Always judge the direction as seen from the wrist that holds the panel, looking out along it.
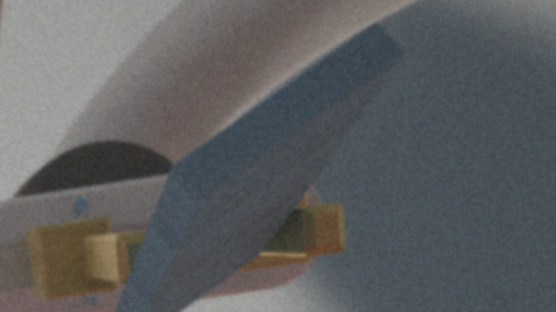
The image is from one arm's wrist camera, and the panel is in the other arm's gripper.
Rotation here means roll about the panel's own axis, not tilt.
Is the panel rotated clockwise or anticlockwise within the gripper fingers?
Clockwise

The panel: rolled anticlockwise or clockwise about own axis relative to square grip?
Clockwise

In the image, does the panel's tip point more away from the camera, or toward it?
Toward
